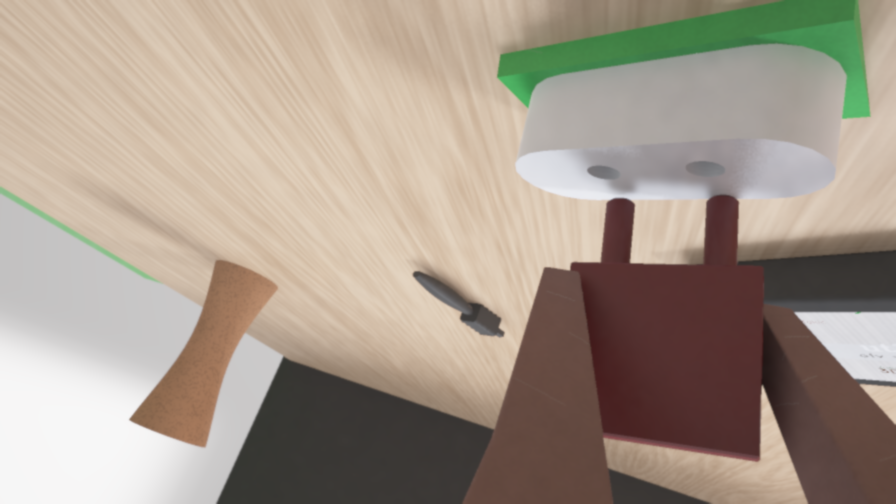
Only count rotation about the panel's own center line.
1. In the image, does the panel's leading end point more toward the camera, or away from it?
Away
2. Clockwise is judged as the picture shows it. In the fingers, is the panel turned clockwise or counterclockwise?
Counterclockwise
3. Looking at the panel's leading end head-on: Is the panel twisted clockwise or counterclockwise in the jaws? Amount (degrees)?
Clockwise, 28°
